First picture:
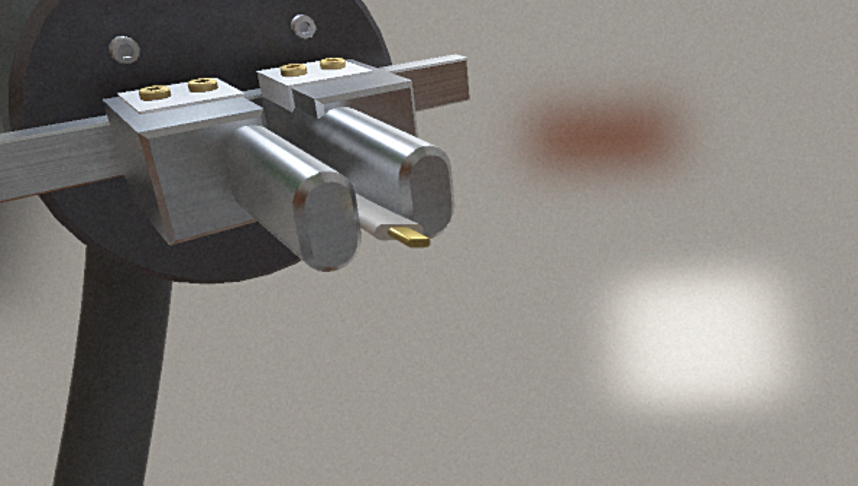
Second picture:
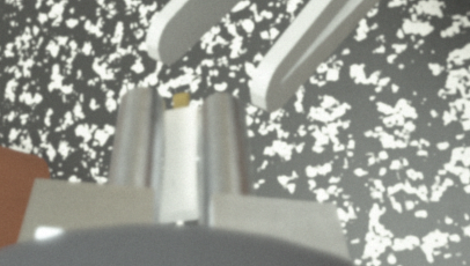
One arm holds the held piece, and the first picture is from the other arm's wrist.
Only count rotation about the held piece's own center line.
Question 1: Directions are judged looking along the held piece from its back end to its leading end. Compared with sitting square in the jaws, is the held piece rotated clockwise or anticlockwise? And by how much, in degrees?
17 deg anticlockwise
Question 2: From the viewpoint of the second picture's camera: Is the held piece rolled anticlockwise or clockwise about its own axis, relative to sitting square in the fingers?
anticlockwise
